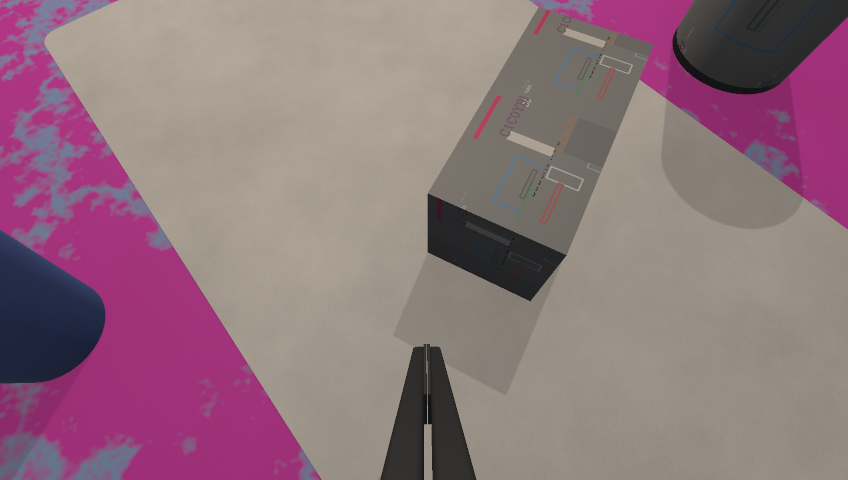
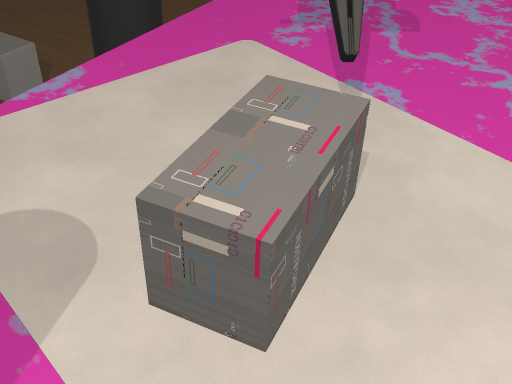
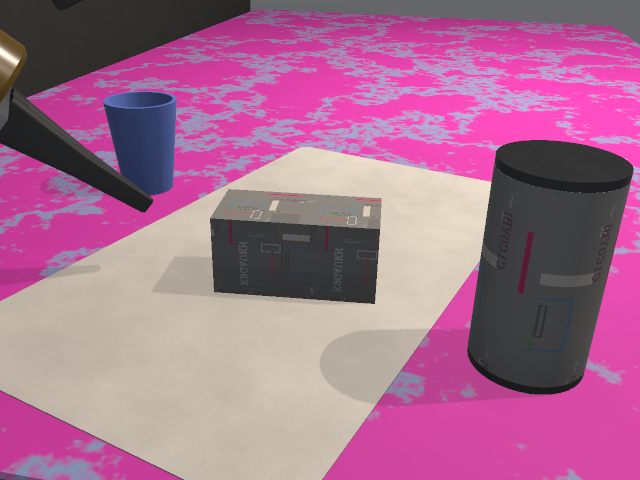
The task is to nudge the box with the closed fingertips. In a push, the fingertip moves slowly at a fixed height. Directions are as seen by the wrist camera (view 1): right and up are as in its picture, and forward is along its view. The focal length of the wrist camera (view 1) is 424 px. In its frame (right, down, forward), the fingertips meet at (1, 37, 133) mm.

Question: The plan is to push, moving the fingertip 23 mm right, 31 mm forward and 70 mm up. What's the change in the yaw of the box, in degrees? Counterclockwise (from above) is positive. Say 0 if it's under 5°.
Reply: -10

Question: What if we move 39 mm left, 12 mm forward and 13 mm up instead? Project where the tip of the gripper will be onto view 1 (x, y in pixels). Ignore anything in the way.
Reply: (311, 311)

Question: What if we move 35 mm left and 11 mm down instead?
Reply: (313, 392)

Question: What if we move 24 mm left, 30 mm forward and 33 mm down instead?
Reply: (364, 422)

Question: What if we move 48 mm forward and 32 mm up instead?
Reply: (426, 252)

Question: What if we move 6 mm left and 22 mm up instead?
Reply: (408, 287)
